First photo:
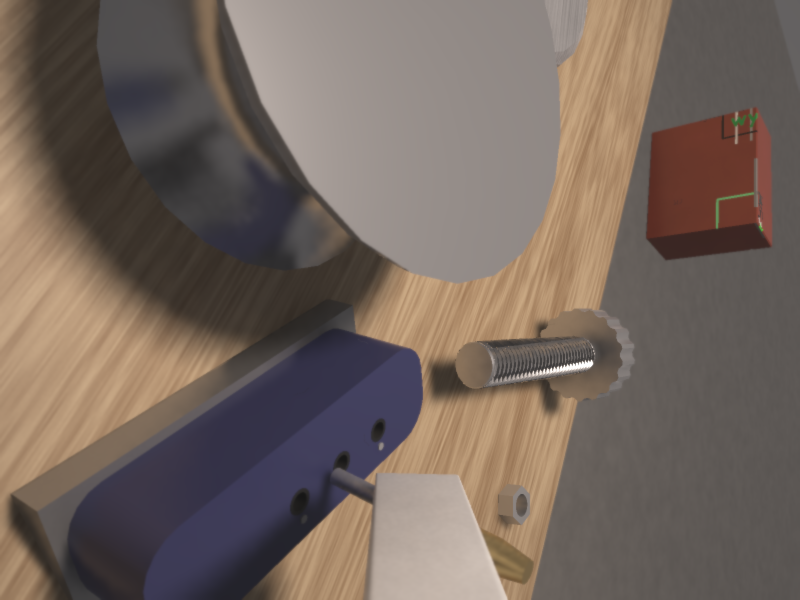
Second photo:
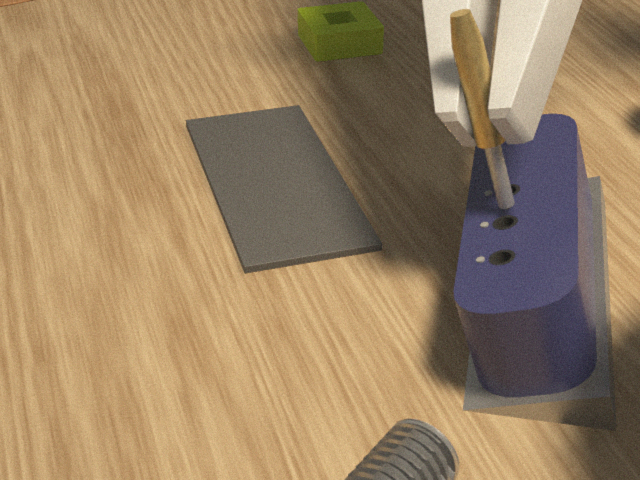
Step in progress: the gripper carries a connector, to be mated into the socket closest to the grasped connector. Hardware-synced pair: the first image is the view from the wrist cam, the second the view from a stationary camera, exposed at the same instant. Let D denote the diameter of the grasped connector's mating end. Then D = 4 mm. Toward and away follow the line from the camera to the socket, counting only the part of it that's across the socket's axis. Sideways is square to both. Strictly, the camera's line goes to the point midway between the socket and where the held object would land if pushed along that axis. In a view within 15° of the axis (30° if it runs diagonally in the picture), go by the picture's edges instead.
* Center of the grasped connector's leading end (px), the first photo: (333, 475)
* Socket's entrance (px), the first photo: (341, 463)
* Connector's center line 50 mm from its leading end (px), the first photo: (526, 571)
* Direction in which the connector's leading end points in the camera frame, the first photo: [-0.79, -0.22, 0.58]
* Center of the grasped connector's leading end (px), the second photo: (507, 206)
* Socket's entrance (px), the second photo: (505, 222)
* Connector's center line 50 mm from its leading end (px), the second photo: (460, 14)
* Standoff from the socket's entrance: 1.5 mm
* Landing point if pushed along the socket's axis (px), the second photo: (508, 211)
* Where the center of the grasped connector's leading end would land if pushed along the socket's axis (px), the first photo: (329, 473)
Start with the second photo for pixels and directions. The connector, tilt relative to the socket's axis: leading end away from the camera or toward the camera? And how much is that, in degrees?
Toward, 3°
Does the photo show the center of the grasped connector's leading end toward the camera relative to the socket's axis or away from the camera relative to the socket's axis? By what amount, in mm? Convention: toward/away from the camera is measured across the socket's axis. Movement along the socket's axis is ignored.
Away, 4.5 mm
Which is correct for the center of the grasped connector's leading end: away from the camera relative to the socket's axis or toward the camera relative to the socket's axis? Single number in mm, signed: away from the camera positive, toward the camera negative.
4.5
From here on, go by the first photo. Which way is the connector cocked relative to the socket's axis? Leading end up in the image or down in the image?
Up
